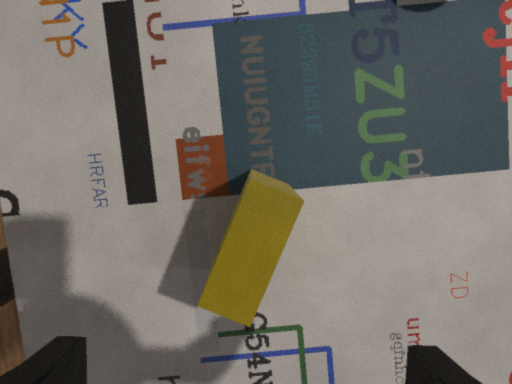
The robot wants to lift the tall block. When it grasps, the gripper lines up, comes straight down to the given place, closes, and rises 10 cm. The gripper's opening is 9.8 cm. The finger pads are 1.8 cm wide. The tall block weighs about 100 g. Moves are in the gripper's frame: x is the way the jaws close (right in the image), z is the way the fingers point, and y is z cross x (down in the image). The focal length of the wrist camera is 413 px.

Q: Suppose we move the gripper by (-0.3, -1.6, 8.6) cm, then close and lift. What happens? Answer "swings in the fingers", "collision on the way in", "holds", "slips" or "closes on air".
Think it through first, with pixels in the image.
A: Open fingertips: (148, 246) and (340, 252)
Their height above the table: 4.5 cm
Way in: clear.
The fingers overlap it by 3.3 cm from their tips.
Width at the pads: 3.2 cm
Once gripped, the pads press on it head-on.
Weight: about 100 g
Center of mass: (250, 235), 0.7 cm horizontally from the middle of where it's gripped
The pads can hold that.
Answer: holds
